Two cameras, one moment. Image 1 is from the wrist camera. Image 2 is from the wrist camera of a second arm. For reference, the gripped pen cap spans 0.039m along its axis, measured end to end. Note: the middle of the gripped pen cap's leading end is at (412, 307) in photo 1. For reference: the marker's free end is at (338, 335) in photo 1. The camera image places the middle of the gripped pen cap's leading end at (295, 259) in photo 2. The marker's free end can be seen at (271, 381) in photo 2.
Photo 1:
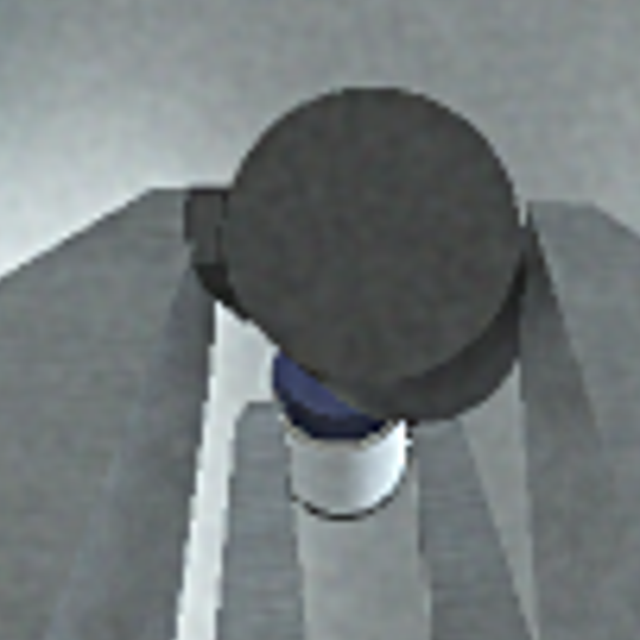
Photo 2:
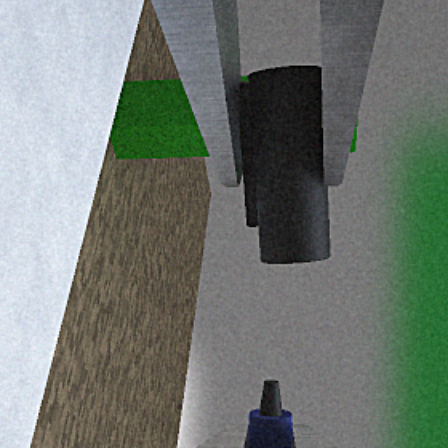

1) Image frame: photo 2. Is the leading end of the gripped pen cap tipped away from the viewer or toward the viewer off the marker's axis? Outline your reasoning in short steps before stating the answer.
Leading end at (295, 259)
30 mm back along its center line: (287, 117)
If it were straight, that would be at (299, 117)
The difference has a component of 1.8 px toward the viewer
At about 0.8 px/mm, that's 1.8 / 0.8 = 2.2 mm
Its back end leans asin(2.2 / 30) = 4° that way, so its leading end points away from the viewer
Final answer: Away
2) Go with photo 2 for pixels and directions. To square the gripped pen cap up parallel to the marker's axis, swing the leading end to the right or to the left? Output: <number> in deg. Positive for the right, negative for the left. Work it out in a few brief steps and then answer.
Leading end at (295, 259)
30 mm back along its center line: (287, 117)
If it were straight, that would be at (299, 117)
The difference has a component of 12.1 px to the left
At about 4.73 px/mm, that's 12.1 / 4.73 = 2.6 mm
Its back end leans asin(2.6 / 30) = 5° that way, so its leading end points to the right
Final answer: -5
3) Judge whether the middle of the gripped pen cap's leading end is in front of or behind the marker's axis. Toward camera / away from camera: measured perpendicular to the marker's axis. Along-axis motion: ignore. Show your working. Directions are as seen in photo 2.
Leading end at (295, 259), marker at (271, 381)
Gap along the axis ≈ 28.6 mm
Pushed straight on, it lands at (291, 385)
Its miss has a component of 3.4 px toward the viewer
Scale that way ≈ 0.93 px/mm
Offset = 3.4 / 0.93 = 3.7 mm
Final answer: In front
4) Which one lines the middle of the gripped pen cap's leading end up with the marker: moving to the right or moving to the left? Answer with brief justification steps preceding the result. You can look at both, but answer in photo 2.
Leading end at (295, 259), marker at (271, 381)
Gap along the axis ≈ 28.6 mm
Pushed straight on, it lands at (291, 385)
Its miss has a component of 20.3 px to the right
Scale that way ≈ 4.33 px/mm
Offset = 20.3 / 4.33 = 4.7 mm
Final answer: Left
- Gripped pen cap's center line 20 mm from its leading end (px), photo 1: (393, 273)
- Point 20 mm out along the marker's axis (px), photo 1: (337, 285)
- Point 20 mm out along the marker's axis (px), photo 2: (273, 296)
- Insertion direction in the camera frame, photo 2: [-0.01, 0.98, 0.17]
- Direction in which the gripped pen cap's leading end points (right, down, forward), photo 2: [0.08, 0.97, 0.24]
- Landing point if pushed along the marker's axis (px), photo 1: (404, 377)
